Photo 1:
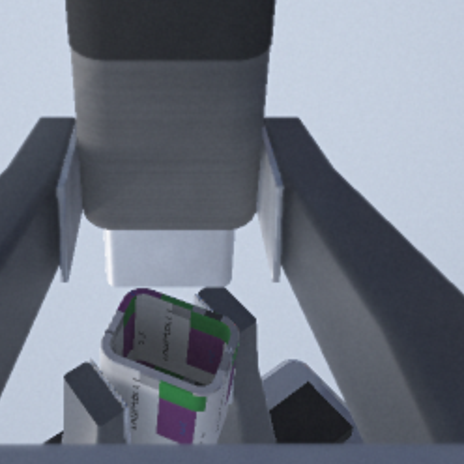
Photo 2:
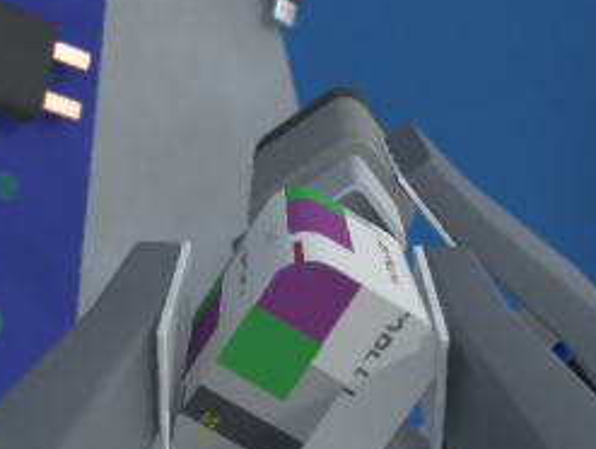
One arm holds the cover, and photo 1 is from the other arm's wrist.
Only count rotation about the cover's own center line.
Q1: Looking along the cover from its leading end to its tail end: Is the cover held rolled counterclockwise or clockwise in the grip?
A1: counterclockwise
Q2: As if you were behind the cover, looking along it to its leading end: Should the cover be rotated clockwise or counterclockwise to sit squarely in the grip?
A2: counterclockwise
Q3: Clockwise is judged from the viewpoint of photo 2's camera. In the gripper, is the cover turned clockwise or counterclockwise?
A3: clockwise
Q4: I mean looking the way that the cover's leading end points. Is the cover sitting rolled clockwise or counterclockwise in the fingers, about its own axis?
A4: clockwise
